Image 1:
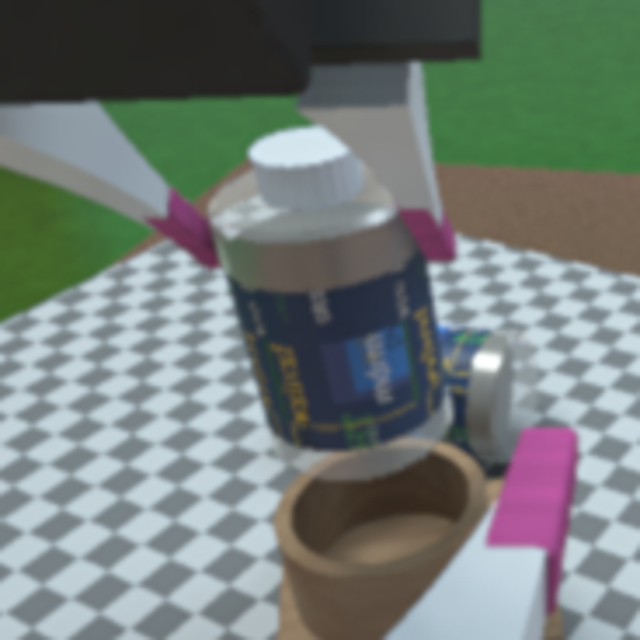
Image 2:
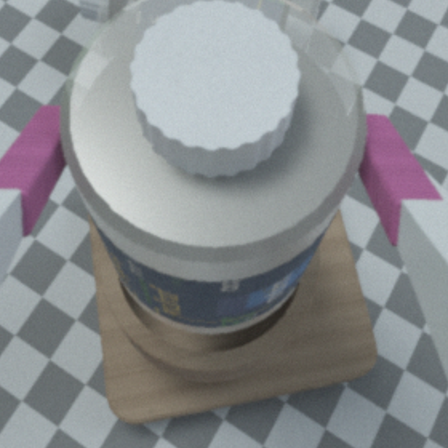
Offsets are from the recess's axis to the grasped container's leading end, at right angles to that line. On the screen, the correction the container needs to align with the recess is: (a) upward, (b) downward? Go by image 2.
(a) upward
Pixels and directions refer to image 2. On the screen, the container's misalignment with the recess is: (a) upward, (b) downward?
(b) downward
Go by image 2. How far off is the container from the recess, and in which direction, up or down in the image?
1.6 mm down
